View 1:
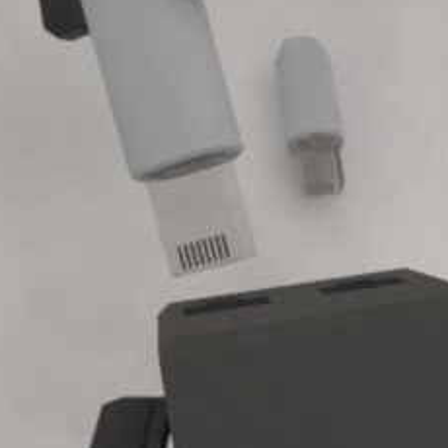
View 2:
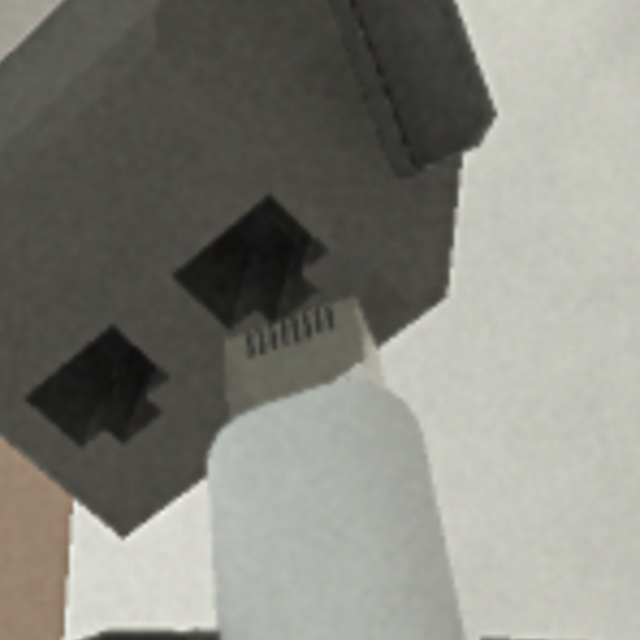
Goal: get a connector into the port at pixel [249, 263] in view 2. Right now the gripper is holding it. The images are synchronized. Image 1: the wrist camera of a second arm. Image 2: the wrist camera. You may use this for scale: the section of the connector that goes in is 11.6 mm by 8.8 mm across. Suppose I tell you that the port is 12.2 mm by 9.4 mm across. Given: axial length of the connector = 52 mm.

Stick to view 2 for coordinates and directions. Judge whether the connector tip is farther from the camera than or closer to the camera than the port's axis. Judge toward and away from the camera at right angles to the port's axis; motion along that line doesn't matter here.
Farther
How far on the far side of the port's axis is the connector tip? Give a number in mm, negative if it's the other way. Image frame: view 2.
3.6
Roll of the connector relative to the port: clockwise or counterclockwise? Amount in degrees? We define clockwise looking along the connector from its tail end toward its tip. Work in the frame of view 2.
24 degrees clockwise
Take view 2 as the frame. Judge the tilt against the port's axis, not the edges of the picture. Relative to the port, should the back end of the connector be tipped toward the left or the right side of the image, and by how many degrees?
Toward the left side, 11 degrees
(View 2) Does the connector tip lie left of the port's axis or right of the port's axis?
Right
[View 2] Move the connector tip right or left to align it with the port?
Left
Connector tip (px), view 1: x=215, y=266
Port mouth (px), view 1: x=226, y=305
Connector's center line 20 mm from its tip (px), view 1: x=179, y=133
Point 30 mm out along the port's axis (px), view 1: x=194, y=85
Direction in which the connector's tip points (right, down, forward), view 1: [0.26, 0.96, 0.06]
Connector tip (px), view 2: x=302, y=347
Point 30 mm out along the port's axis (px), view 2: x=190, y=467
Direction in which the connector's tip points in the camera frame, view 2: [-0.11, -0.63, 0.76]
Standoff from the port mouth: 5.0 mm
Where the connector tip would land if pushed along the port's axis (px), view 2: x=309, y=317
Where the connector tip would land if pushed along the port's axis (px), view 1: x=220, y=299
